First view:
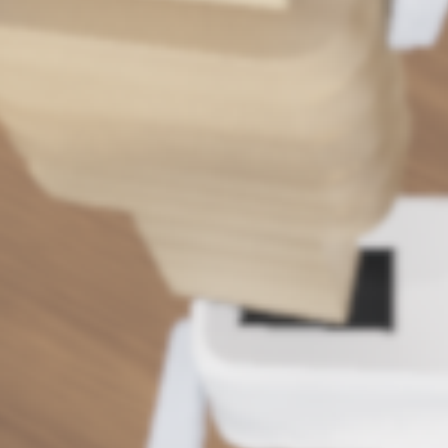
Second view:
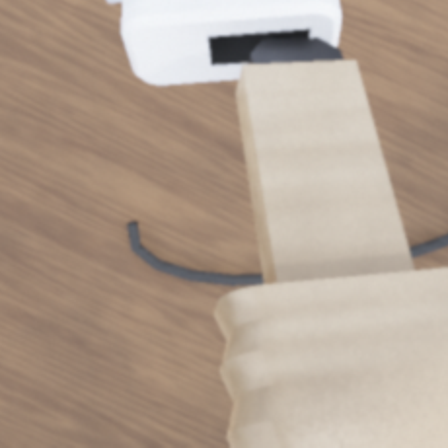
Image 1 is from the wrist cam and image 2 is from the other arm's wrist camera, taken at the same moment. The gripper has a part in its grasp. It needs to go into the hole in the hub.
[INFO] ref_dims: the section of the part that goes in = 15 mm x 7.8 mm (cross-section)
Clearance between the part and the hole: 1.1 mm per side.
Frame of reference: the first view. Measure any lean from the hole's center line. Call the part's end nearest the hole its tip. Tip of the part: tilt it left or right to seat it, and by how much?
Left by 4°

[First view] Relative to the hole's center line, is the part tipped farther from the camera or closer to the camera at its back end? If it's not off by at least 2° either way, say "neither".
neither

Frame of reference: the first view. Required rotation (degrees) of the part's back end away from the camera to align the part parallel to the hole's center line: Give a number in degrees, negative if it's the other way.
1

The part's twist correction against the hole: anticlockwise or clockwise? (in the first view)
The twist correction is anticlockwise.

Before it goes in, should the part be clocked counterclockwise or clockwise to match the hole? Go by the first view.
counterclockwise
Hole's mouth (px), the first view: [317, 286]
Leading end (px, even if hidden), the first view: [272, 288]
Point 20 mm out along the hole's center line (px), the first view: [309, 212]
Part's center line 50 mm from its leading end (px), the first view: [196, 84]
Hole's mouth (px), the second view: [259, 47]
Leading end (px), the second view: [288, 46]
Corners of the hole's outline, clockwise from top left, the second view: [207, 36], [310, 28], [307, 58], [211, 66]
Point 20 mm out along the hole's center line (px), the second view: [270, 159]
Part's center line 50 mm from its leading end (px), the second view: [359, 380]
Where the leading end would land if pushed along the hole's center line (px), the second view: [287, 44]
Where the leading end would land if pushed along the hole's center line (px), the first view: [273, 289]

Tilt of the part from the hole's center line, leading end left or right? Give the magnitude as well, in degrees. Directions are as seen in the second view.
Left, 4°

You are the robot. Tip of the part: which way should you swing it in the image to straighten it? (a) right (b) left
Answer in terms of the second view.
a
